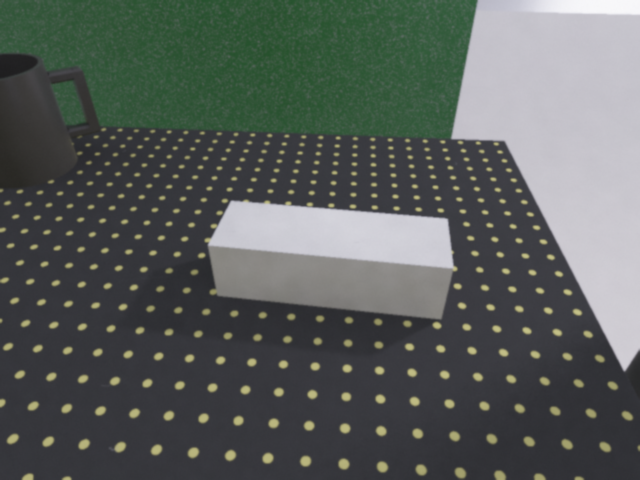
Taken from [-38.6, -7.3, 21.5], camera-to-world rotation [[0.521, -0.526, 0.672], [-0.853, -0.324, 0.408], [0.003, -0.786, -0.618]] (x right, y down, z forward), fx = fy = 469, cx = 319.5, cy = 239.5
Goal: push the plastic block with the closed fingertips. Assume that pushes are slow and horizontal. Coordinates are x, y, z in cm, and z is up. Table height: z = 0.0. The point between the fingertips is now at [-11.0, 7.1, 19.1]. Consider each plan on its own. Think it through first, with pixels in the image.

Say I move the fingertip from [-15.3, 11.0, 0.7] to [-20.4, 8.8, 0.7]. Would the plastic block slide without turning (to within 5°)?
Center of mass: [331, 257]
Path: [274, 216] to [256, 264]
Looking along the push, its line passes 5.1 cm right of the center of mass.
Pushing on the right turns it counterclockwise.
Answer: No

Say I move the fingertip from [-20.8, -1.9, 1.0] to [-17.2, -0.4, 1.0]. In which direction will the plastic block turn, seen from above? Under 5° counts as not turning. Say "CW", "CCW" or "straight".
Center of mass: [331, 257]
Path: [401, 327] to [401, 281]
Looking along the push, its line passes 4.6 cm right of the center of mass.
Pushing on the right turns it counterclockwise.
Answer: CCW

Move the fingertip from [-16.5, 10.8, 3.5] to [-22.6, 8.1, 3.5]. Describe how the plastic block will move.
Center of mass: [331, 257]
Path: [265, 193] to [239, 253]
Looking along the push, its line passes 5.4 cm right of the center of mass.
Pushing on the right turns it counterclockwise.
Answer: It slides, and turns counterclockwise by about 30° (seen from above).

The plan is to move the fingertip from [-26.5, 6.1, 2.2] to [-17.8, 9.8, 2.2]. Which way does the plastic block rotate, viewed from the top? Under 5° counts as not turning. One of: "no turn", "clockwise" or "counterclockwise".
Center of mass: [331, 257]
Path: [226, 321] to [266, 220]
Looking along the push, its line passes 5.0 cm left of the center of mass.
Pushing on the left turns it clockwise.
Answer: clockwise

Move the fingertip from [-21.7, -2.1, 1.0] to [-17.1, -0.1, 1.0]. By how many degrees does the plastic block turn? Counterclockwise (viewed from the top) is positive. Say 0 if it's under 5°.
Center of mass: [331, 257]
Path: [398, 338] to [399, 279]
Looking along the push, its line passes 4.4 cm right of the center of mass.
Pushing on the right turns it counterclockwise.
Answer: 26

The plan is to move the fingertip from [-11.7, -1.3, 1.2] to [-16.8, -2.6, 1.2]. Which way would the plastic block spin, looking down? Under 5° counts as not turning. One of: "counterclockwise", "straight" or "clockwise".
Center of mass: [331, 257]
Path: [446, 238] to [438, 287]
Looking along the push, its line passes 6.9 cm left of the center of mass.
Pushing on the left turns it clockwise.
Answer: clockwise
